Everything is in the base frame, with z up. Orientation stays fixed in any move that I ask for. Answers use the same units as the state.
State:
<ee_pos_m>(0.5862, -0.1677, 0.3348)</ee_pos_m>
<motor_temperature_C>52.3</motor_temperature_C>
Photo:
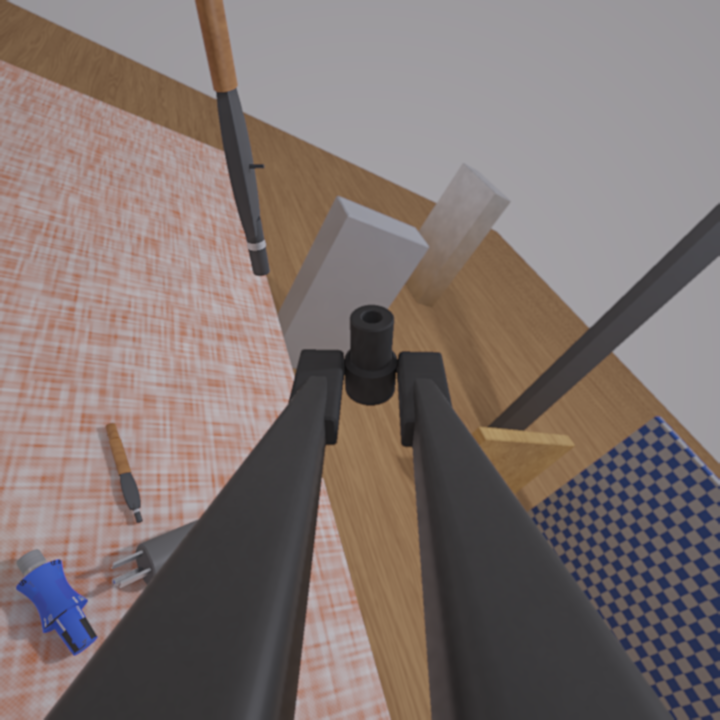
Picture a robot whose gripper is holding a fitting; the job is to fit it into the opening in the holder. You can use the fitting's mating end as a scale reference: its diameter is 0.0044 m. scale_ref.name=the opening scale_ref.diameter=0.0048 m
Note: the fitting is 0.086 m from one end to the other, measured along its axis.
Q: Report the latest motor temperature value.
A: 52.3 C

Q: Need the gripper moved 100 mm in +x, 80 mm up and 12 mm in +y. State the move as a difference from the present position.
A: (0.1000, 0.0120, 0.0800)
